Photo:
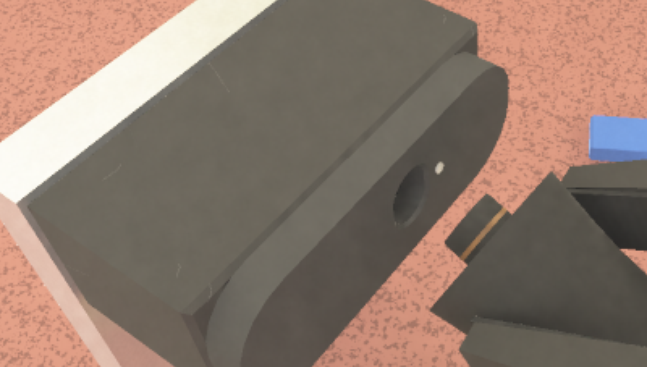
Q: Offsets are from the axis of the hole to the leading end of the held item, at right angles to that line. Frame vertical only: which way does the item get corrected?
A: Toward the bottom
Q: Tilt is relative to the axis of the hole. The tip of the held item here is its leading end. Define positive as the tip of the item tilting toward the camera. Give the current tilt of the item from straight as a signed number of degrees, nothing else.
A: 17
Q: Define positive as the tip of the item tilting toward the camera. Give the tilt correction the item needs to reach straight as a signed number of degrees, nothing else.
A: -17
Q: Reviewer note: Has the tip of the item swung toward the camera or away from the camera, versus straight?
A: The tip has swung 17° toward the camera.
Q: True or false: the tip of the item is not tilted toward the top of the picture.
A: False
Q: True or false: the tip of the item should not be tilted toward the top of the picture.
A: True
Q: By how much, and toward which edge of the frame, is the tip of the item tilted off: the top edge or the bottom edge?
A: 13° toward the top edge
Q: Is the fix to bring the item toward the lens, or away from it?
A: Away from the lens, 3.3 mm.
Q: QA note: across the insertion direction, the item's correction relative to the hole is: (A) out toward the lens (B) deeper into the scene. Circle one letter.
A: B
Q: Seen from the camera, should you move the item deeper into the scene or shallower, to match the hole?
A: Deeper
